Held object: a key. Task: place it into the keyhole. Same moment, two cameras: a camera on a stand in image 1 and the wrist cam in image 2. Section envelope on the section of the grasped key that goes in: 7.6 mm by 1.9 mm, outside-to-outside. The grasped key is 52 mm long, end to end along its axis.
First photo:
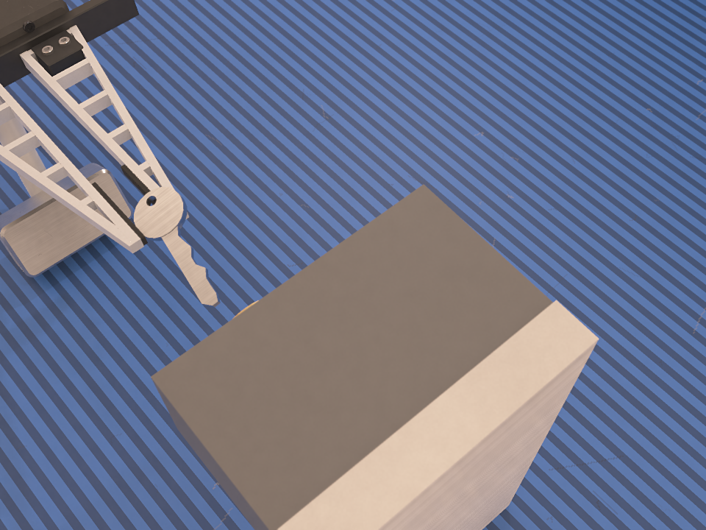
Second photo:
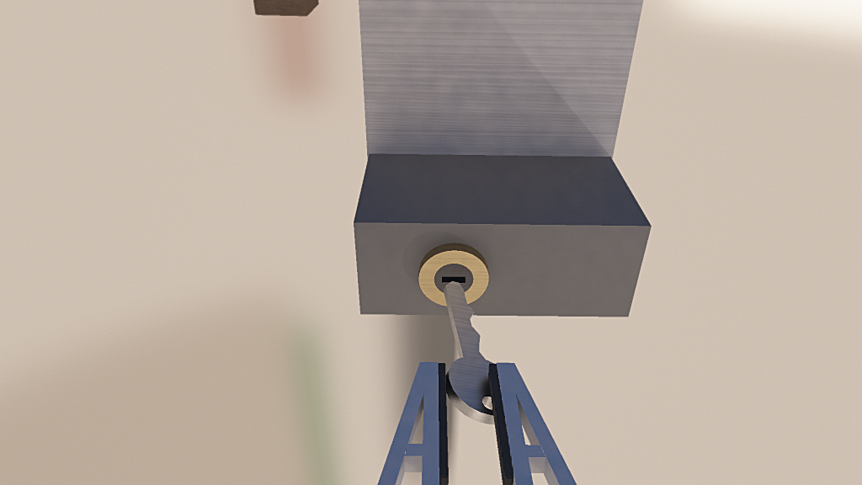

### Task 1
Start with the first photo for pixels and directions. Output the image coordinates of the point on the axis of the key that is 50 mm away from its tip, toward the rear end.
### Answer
[151, 198]
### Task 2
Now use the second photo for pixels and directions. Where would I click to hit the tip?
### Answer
[454, 284]
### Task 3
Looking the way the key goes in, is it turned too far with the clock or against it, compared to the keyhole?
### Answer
With it
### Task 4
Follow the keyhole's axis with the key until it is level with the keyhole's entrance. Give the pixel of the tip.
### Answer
[452, 247]
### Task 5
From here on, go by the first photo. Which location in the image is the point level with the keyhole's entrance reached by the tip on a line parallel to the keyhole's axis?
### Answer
[252, 346]
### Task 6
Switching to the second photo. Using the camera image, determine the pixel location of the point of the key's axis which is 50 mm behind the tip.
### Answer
[489, 413]
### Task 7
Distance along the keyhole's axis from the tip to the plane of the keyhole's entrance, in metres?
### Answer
0.0200 m
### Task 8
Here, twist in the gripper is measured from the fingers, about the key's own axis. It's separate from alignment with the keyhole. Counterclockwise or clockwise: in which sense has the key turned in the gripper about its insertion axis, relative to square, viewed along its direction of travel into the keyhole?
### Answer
Clockwise
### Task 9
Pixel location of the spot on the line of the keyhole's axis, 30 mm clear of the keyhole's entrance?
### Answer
[456, 339]
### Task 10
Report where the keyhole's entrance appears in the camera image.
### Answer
[453, 279]
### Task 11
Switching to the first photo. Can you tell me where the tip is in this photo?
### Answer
[216, 304]
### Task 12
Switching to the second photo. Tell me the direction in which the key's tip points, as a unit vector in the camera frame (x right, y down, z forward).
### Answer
[-0.14, -0.55, 0.83]
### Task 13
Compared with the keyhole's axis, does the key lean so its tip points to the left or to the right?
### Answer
Left
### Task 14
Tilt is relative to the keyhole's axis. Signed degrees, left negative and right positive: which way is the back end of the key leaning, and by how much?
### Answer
+8°
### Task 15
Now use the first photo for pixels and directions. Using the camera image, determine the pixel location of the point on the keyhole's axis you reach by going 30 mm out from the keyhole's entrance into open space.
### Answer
[194, 262]
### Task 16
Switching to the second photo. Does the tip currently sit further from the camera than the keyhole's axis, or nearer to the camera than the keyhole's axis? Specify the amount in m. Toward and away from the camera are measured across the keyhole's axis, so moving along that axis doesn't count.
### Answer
Nearer, 0.0132 m
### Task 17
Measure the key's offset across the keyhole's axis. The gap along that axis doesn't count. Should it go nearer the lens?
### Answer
No
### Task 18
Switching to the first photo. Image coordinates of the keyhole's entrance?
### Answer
[250, 326]
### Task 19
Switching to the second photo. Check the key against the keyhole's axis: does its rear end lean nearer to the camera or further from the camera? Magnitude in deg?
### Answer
Further, 1 degree
